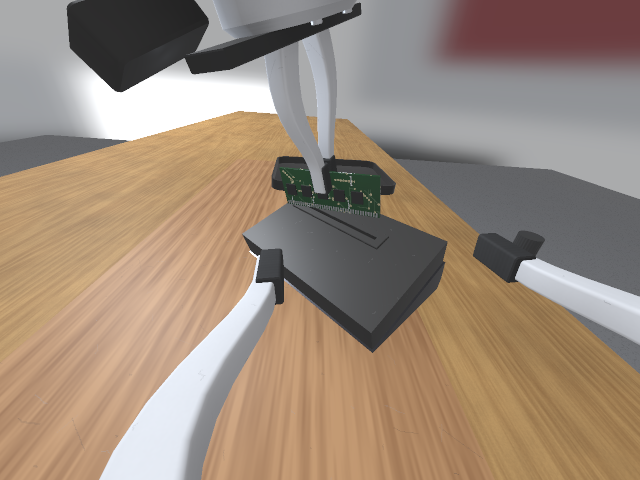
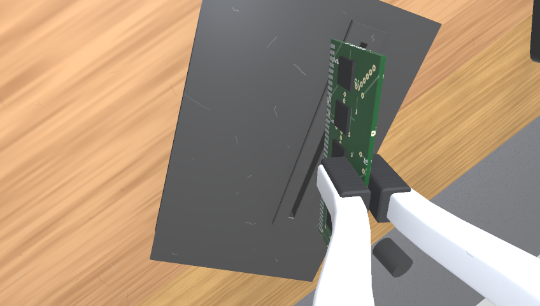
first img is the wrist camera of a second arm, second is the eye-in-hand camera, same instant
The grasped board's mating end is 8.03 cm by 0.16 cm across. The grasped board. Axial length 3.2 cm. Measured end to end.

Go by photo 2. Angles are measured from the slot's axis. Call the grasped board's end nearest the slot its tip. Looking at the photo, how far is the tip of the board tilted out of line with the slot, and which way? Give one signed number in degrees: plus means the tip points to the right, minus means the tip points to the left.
-6°
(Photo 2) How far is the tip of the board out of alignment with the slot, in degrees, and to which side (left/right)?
6 degrees, left
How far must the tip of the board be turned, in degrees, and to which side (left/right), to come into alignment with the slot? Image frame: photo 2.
6 degrees, right
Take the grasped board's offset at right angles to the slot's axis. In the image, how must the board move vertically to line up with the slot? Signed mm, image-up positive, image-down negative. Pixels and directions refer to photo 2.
-1.9 mm
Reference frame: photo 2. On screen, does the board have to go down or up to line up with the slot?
Down
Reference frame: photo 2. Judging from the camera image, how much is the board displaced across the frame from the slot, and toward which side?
2.0 mm toward the left
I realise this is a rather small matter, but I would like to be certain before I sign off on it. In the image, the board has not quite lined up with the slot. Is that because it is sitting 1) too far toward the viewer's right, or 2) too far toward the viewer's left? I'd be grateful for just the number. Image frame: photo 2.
2
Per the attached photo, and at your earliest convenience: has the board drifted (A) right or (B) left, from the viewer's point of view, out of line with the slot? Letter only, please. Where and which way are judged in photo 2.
B
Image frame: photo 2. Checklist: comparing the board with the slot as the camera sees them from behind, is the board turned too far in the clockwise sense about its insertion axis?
No
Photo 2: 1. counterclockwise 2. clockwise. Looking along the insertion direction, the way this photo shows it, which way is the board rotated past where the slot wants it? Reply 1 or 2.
1
